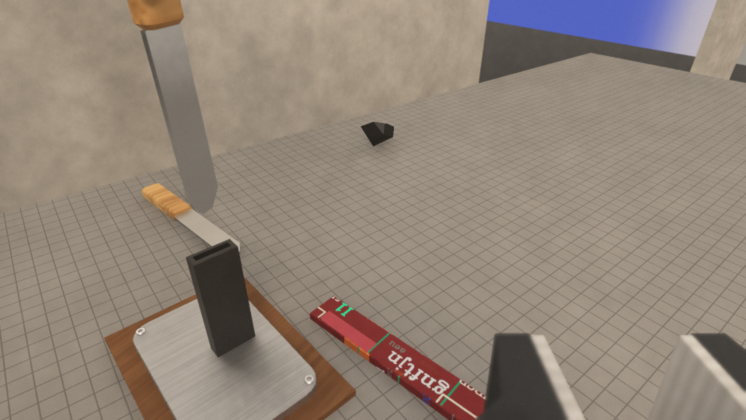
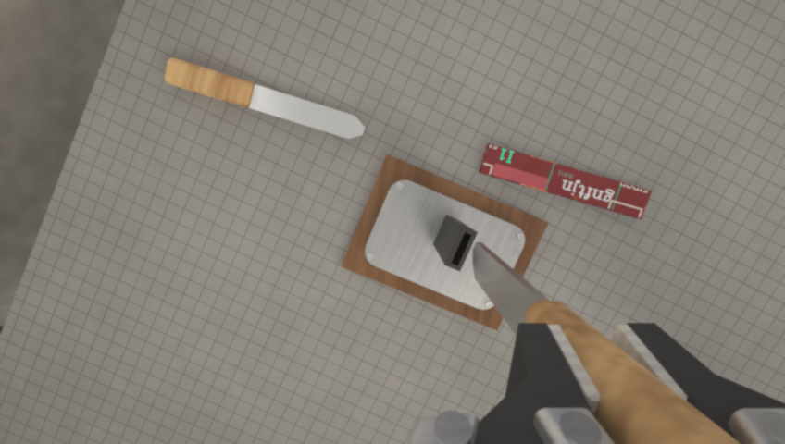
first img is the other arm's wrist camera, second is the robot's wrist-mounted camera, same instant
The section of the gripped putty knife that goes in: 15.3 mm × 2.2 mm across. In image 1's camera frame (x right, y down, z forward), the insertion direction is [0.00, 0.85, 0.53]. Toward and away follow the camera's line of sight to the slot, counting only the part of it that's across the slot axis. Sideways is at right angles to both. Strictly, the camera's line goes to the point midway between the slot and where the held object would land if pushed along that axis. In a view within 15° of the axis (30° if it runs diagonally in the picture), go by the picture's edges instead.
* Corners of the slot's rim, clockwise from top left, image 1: x=192, y=256, x=227, y=242, x=231, y=245, x=195, y=260
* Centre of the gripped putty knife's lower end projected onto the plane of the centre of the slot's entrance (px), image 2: x=464, y=246

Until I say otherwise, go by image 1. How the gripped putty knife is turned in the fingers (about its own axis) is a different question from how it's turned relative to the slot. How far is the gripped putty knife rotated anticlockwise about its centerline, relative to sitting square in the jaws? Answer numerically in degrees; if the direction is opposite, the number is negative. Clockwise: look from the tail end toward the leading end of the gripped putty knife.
0.0
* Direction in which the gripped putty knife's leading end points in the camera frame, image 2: [0.01, -0.14, 0.99]
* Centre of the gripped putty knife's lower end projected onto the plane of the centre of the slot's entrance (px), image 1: x=216, y=250

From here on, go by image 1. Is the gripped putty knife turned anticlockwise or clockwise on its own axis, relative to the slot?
Anticlockwise

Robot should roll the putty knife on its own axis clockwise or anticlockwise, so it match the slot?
clockwise
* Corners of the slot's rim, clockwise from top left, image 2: x=464, y=232, x=472, y=235, x=457, y=266, x=450, y=263
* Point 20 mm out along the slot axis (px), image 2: x=469, y=257
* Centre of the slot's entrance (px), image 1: x=212, y=251
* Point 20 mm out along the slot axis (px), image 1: x=203, y=214
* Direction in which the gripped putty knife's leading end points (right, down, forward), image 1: [0.00, 0.83, 0.55]
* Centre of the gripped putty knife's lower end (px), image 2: x=473, y=255

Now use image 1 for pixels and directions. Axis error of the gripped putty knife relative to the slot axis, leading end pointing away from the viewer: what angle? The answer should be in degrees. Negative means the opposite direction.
1.1
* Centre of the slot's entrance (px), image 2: x=461, y=249
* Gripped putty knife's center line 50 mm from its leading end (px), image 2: x=509, y=295
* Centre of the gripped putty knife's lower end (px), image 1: x=207, y=210
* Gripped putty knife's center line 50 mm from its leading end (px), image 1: x=178, y=97

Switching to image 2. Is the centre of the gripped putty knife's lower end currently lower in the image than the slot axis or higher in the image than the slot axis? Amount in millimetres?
Higher, 1 mm

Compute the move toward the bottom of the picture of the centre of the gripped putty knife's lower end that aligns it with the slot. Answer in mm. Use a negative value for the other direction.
1
